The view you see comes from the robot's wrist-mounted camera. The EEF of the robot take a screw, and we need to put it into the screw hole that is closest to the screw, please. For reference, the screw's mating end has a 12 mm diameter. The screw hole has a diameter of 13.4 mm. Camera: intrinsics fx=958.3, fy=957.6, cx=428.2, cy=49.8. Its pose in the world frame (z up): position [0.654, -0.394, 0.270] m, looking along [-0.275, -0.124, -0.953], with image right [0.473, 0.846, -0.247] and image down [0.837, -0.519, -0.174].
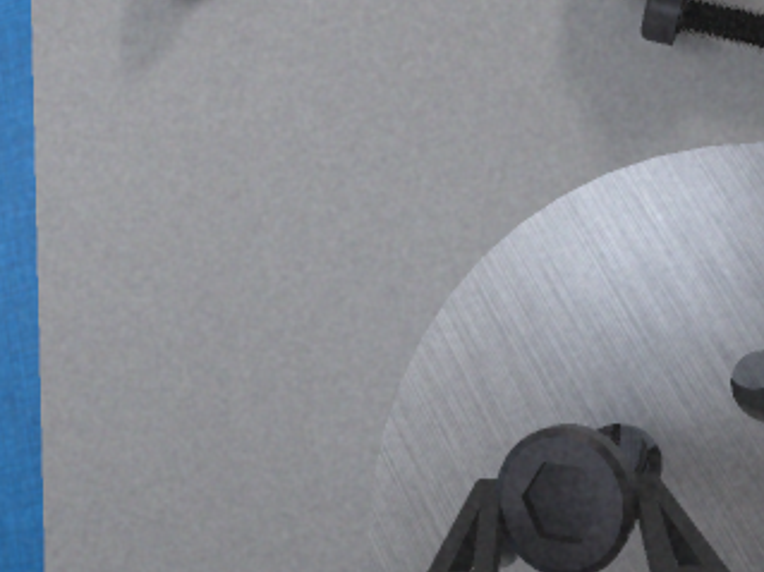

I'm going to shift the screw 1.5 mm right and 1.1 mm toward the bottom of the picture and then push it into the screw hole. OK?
No. Tilt the screw's rear end 3.2° right and 7.0° toward the bottom of the picture, pivoting on its tip. Then make that move, and push it straight in.
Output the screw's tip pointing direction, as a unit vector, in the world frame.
[0.13, -0.01, -0.99]
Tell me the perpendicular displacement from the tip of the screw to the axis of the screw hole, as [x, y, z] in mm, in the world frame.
[1.7, 0.8, 0.0]
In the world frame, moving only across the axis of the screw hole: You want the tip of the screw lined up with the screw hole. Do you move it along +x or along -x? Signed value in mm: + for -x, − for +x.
-1.7
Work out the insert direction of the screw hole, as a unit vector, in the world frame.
[0.00, 0.00, -1.00]
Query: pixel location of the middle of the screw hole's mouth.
[627, 460]
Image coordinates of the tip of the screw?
[619, 455]
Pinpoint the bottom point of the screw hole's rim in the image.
[628, 497]
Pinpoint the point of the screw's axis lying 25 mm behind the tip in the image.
[601, 469]
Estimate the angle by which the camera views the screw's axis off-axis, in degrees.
8.7
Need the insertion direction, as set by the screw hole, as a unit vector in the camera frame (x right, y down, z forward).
[0.25, 0.17, 0.95]
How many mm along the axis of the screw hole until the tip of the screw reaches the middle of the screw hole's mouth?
Can't tell exactly from nearly end-on: about 0 to 19 mm. A side view would help.
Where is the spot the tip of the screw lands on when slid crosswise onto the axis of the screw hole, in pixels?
[627, 461]
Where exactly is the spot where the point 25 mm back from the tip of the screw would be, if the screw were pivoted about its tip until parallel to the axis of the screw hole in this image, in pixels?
[610, 489]
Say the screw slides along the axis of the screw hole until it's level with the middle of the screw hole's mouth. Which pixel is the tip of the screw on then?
[619, 454]
